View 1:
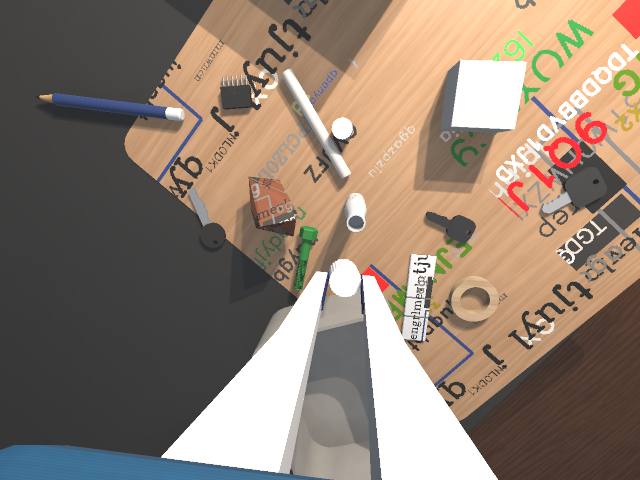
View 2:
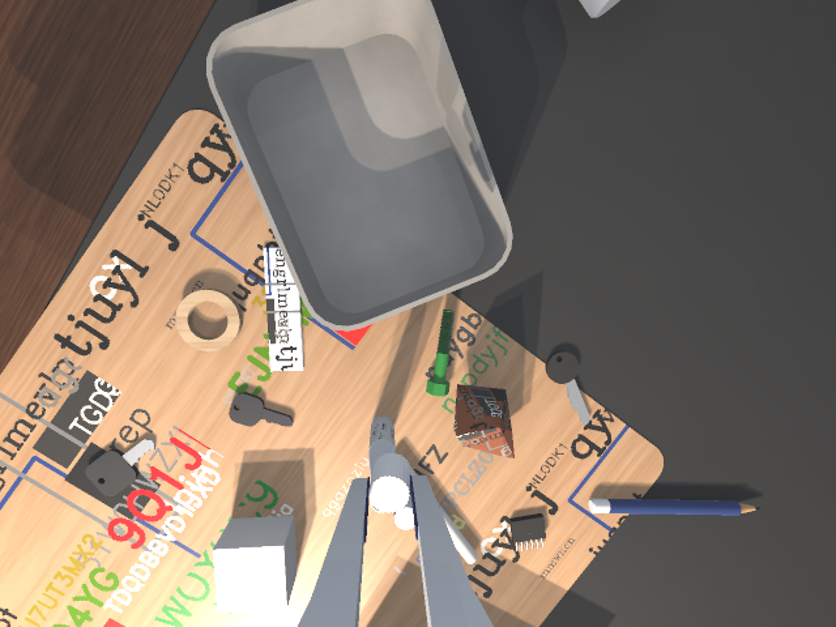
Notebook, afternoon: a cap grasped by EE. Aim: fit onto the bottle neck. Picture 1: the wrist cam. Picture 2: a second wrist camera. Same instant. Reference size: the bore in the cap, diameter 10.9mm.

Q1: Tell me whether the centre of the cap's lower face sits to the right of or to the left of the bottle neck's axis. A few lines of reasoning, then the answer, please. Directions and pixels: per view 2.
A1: Leading end at (392, 469), bottle neck at (381, 502)
Gap along the axis ≈ 17.0 mm
Pushed straight on, it lands at (391, 451)
Its miss has a component of 10.4 px to the right
Scale that way ≈ 2.31 px/mm
Offset = 10.4 / 2.31 = 4.5 mm
Final answer: right

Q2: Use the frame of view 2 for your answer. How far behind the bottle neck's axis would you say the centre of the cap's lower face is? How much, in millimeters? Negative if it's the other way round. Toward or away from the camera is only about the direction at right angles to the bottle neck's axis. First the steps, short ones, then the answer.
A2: Leading end at (392, 469), bottle neck at (381, 502)
Gap along the axis ≈ 17.0 mm
Pushed straight on, it lands at (391, 451)
Its miss has a component of 49.9 px toward the viewer
Scale that way ≈ 2.19 px/mm
Offset = 49.9 / 2.19 = 22.8 mm
Final answer: -22.8

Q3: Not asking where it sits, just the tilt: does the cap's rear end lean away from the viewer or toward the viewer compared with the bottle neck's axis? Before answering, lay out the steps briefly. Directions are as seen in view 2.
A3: If it were straight, the cap would be seen about 26° from end-on
It's seen about 32° from end-on
Its rear end leans 32 - 26 = 6° away from the viewer, so its leading end points toward the viewer
Final answer: away

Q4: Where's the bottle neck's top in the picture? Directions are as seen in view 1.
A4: (355, 223)

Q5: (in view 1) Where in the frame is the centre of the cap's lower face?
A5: (343, 273)

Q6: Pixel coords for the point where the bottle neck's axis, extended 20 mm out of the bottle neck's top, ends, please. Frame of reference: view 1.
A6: (356, 231)

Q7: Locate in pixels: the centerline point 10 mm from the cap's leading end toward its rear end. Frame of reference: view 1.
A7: (344, 278)

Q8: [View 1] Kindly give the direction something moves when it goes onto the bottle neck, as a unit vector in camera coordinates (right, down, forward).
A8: [0.09, -0.23, 0.97]

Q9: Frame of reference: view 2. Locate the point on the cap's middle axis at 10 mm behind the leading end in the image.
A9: (390, 484)

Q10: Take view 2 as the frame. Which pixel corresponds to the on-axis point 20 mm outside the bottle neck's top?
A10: (381, 529)

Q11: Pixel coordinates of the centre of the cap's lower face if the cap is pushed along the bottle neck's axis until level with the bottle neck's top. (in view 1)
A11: (344, 263)

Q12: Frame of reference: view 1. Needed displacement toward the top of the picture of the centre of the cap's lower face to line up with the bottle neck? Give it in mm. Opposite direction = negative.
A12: 22.5

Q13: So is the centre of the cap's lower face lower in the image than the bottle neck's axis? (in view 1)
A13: yes

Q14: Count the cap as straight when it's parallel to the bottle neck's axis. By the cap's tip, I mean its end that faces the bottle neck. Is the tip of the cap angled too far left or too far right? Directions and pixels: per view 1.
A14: Too far left
